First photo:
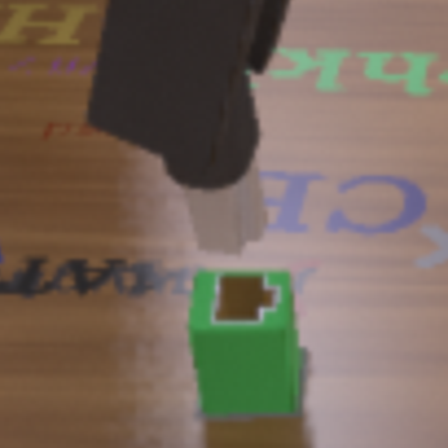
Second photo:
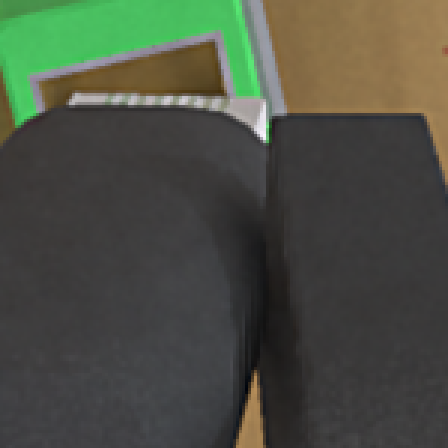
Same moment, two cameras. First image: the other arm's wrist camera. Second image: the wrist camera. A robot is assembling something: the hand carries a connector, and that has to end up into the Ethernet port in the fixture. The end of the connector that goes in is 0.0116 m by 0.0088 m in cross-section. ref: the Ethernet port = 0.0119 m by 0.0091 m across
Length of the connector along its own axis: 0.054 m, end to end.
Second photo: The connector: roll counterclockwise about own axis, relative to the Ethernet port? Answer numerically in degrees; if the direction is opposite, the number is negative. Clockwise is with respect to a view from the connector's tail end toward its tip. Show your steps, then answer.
Across its tip, its midline runs from [76, 145] to [265, 150]
Matched to the Ethernet port, that would run from [78, 165] to [263, 129]
So it's rolled about 13° clockwise
So: -13

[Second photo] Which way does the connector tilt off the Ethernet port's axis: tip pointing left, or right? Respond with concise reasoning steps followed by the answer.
Tip at [170, 147]
30 mm back along its center line: [99, 293]
If it were straight, that would be at [195, 292]
The difference has a component of 95.4 px left
At about 20.19 px/mm, that's 95.4 / 20.19 = 4.7 mm
Its tail end leans asin(4.7 / 30) = 9° that way, so its tip points right
So: Right

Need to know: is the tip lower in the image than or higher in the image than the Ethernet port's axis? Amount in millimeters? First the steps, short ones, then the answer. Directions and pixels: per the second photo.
Tip at [170, 147], Ethernet port at [137, 109]
Gap along the axis ≈ 12.2 mm
Pushed straight in, it lands at [162, 102]
Its miss has a component of 6.9 px up in the image
Scale that way ≈ 14.94 px/mm
Offset = 6.9 / 14.94 = 0.5 mm
So: Higher, 0.5 mm

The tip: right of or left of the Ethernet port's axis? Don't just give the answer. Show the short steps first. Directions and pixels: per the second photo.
Tip at [170, 147], Ethernet port at [137, 109]
Gap along the axis ≈ 12.2 mm
Pushed straight in, it lands at [162, 102]
Its miss has a component of 25.0 px right
Scale that way ≈ 15.3 px/mm
Offset = 25.0 / 15.3 = 1.6 mm
So: Right
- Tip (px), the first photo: [230, 227]
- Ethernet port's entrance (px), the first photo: [239, 298]
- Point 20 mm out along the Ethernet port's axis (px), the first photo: [223, 191]
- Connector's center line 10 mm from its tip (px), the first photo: [219, 179]
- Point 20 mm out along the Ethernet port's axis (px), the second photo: [147, 187]
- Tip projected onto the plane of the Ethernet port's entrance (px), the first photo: [239, 291]

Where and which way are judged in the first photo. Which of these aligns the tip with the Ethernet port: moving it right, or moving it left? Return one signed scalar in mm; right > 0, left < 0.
-0.2
